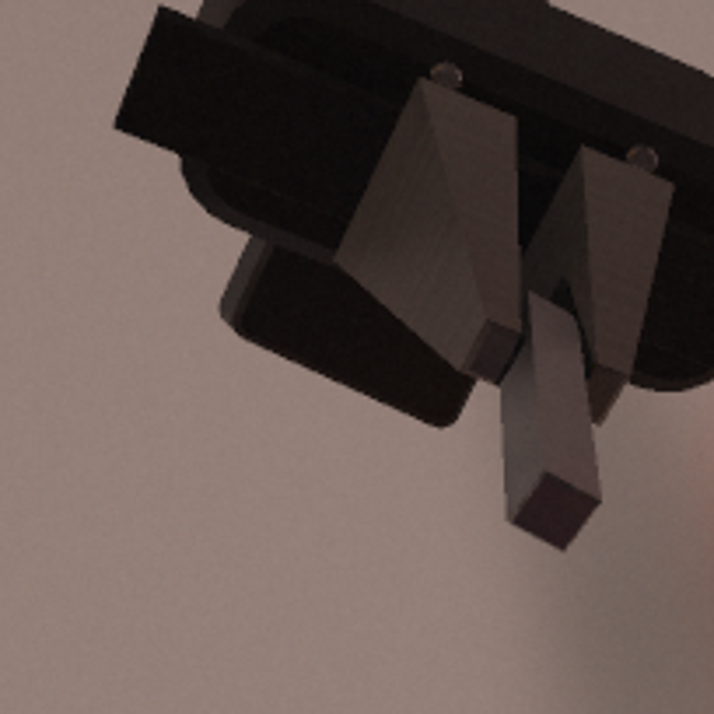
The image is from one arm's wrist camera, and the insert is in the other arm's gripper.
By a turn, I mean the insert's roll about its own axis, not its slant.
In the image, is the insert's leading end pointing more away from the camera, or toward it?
toward
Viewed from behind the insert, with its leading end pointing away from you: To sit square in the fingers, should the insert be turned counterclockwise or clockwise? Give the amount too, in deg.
6 degrees clockwise
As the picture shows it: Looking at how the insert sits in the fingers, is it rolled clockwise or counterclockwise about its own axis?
clockwise
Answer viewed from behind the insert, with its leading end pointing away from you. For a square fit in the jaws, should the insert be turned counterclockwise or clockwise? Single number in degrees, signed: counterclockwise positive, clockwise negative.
-6
